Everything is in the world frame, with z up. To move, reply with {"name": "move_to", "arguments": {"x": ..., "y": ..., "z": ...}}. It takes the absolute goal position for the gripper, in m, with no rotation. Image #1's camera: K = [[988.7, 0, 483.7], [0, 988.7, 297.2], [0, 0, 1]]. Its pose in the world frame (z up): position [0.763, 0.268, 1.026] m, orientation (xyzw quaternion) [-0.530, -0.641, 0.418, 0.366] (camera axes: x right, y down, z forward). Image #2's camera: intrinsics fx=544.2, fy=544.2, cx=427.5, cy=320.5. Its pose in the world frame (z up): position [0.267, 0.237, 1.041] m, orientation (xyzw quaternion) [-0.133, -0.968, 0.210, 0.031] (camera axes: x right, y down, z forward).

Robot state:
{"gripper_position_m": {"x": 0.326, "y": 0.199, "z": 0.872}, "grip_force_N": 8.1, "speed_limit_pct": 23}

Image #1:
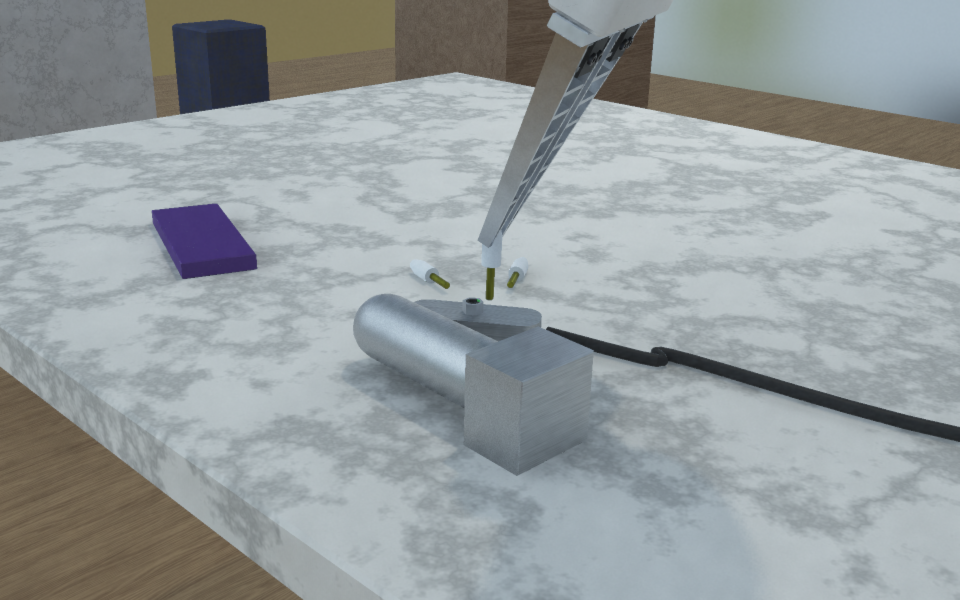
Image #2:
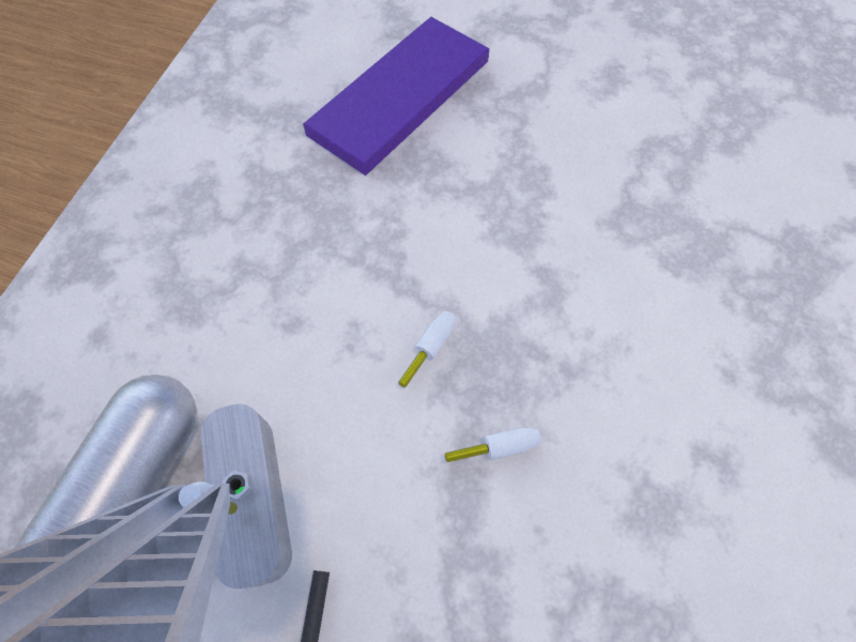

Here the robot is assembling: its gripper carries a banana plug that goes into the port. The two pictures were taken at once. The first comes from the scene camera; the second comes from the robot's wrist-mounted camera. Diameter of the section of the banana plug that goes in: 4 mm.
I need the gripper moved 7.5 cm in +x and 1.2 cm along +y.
{"name": "move_to", "arguments": {"x": 0.401, "y": 0.211, "z": 0.872}}
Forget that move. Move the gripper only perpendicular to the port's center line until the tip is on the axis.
{"name": "move_to", "arguments": {"x": 0.325, "y": 0.191, "z": 0.872}}
